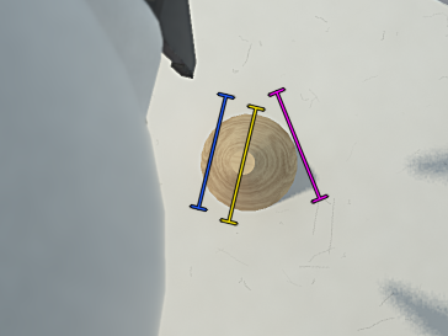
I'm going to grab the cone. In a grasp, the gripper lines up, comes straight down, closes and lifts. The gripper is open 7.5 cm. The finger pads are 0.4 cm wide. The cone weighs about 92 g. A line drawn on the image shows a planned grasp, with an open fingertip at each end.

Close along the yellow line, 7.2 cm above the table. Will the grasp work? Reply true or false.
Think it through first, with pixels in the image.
Open fingertips: (228, 221) and (256, 107)
Way in: clear.
The fingers overlap it by 1.5 cm from their tips.
Width at the pads: 2.3 cm
Once gripped, the pads press on it about 20° from head-on.
Weight: about 92 g
Center of mass: (247, 162), 0.1 cm horizontally from the middle of where it's gripped
The pads can hold that.
Answer: true
